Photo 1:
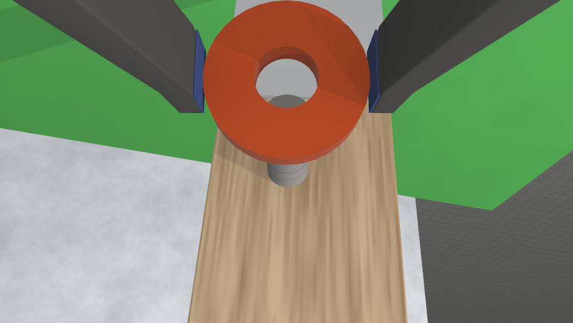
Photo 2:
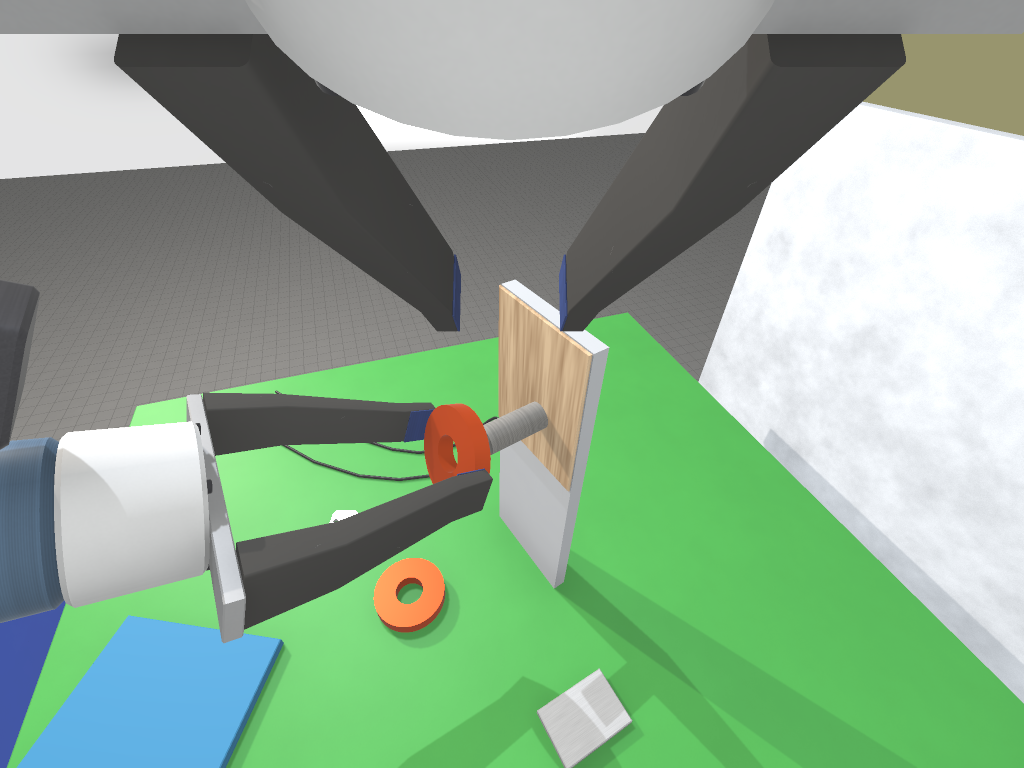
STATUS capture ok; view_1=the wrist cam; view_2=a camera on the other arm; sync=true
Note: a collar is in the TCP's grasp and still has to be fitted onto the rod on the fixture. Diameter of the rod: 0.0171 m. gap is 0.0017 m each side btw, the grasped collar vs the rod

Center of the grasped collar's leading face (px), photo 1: (286, 87)
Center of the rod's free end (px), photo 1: (286, 113)
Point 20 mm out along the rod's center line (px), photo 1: (286, 74)
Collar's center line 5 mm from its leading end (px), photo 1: (286, 82)
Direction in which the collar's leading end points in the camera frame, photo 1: [0.00, 0.21, 0.98]
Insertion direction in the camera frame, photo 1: [0.01, 0.54, 0.84]
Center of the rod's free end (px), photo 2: (484, 441)
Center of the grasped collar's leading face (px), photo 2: (462, 451)
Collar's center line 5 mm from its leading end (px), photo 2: (454, 452)
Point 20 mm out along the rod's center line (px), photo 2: (453, 456)
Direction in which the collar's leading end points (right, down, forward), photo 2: [0.78, -0.05, 0.62]
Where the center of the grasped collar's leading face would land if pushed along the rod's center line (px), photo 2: (484, 440)
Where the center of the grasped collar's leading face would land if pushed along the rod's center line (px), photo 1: (286, 113)
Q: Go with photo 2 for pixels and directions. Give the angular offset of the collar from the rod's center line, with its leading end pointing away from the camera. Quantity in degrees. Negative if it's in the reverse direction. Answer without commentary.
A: 16
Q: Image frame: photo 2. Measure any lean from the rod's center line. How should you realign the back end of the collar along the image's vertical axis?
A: Tilt it down
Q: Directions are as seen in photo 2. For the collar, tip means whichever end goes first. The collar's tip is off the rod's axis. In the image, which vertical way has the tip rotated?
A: Down
